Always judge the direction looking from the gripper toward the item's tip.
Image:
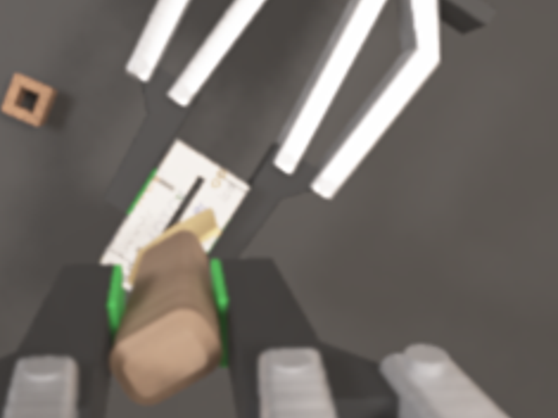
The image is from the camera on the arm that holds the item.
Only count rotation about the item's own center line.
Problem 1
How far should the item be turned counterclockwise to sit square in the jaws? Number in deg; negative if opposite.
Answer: -29.3
